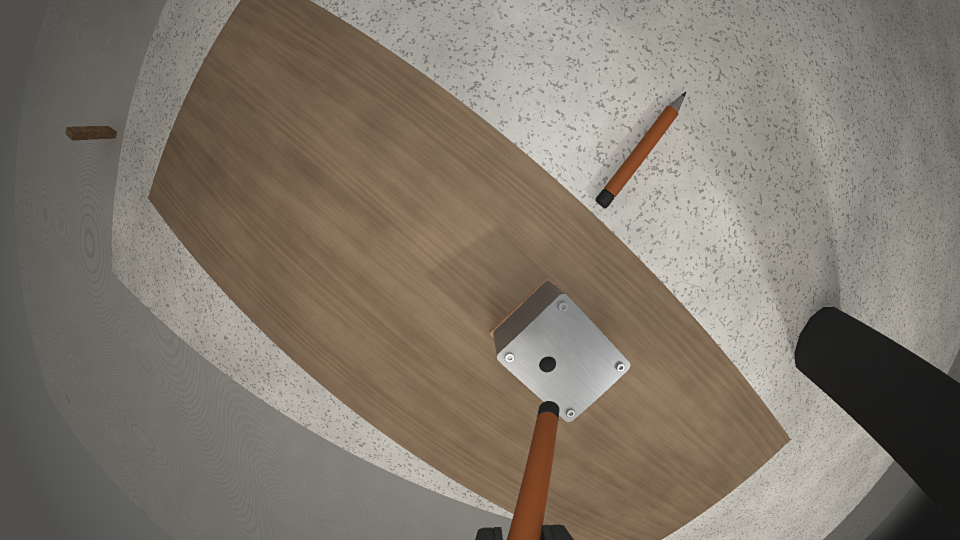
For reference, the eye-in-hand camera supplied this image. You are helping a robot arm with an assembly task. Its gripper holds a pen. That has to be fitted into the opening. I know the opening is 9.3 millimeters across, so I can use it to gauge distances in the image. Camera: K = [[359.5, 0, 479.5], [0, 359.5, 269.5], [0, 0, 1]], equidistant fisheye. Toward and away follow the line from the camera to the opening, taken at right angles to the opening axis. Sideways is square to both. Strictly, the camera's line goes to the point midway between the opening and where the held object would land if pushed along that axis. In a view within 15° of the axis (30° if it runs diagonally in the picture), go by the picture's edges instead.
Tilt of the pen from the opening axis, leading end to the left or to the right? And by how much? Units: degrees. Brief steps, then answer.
Leading end at (549, 408)
50 mm back along its center line: (533, 495)
If it were straight, that would be at (580, 487)
The difference has a component of 46.7 px to the left
At about 3.34 px/mm, that's 46.7 / 3.34 = 14.0 mm
Its tail end leans asin(14.0 / 50) = 16° that way, so its leading end points to the right
Answer: Right, 16°

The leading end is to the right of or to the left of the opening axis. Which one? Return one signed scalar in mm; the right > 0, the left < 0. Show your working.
Leading end at (549, 408), opening at (547, 364)
Gap along the axis ≈ 43.5 mm
Pushed straight in, it lands at (533, 367)
Its miss has a component of 14.5 px to the left
Scale that way ≈ 1.9 px/mm
Offset = 14.5 / 1.9 = 7.6 mm
Answer: -7.6

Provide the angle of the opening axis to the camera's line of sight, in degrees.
26°

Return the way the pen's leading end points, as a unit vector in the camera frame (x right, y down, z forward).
[0.26, -0.21, 0.94]
